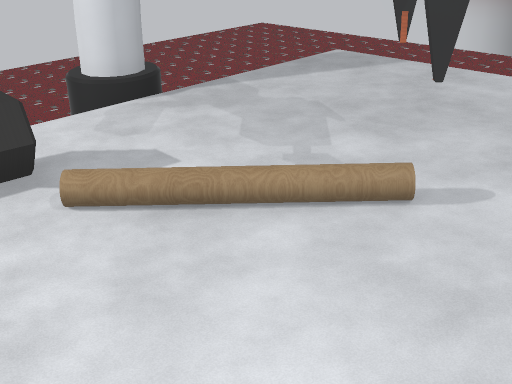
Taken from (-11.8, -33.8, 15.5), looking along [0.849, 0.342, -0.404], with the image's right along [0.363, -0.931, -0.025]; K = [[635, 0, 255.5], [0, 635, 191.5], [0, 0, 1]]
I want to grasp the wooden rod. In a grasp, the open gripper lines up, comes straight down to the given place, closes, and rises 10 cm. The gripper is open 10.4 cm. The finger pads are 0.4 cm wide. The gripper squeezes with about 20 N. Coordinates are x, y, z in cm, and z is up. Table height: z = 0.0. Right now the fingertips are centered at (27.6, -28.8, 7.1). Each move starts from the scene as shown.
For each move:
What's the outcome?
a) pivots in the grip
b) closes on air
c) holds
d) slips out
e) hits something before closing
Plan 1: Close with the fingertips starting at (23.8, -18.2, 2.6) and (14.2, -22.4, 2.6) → b
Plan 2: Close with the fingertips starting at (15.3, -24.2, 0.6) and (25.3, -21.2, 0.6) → c
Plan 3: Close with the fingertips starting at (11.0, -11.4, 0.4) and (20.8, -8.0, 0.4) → b
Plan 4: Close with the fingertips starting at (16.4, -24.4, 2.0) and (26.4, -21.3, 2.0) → d
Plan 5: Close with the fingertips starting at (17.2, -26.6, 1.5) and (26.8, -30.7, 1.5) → d
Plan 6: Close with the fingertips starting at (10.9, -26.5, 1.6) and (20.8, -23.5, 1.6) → e
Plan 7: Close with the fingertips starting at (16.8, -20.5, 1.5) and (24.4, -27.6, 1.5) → d
